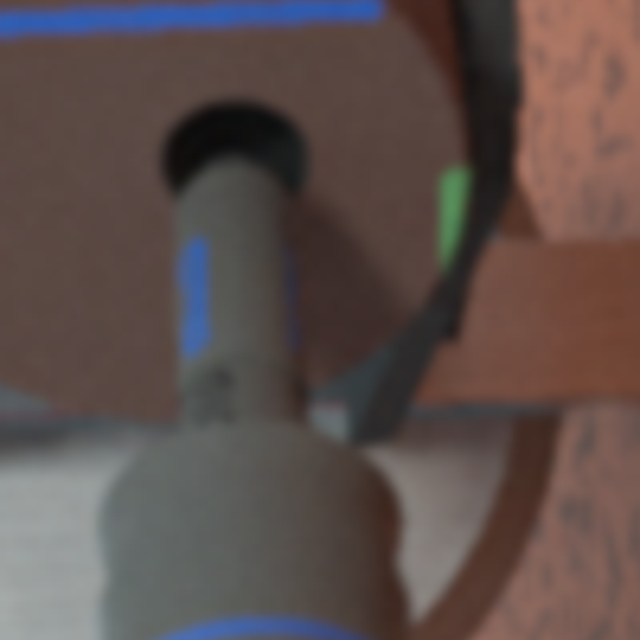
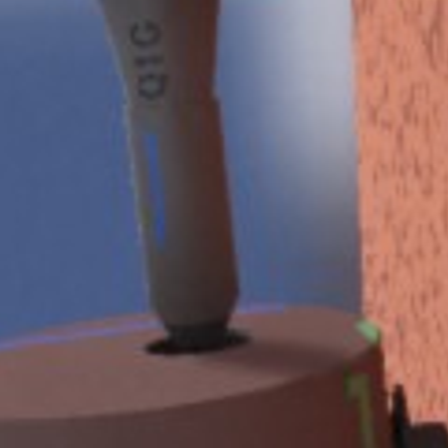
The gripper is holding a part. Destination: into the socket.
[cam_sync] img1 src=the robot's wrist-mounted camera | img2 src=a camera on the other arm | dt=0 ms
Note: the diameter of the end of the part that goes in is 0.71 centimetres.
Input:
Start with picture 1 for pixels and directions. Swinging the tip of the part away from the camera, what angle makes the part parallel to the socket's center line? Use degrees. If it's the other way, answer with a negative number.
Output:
3
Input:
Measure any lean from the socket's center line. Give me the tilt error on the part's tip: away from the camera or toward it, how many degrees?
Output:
Toward the camera, 3°
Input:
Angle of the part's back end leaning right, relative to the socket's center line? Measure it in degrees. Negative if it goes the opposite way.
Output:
0
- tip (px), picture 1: (234, 178)
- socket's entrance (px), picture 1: (235, 161)
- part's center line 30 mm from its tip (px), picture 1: (252, 561)
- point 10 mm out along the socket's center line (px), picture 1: (240, 272)
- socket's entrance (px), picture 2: (199, 342)
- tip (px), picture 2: (199, 341)
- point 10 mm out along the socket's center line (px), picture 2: (183, 213)
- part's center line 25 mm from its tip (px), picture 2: (160, 9)
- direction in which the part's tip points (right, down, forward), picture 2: [0.11, 0.96, 0.27]
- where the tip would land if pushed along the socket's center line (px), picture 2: (199, 344)
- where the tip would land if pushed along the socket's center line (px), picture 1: (234, 176)
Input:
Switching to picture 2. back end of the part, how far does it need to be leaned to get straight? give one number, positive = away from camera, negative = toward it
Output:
+3°
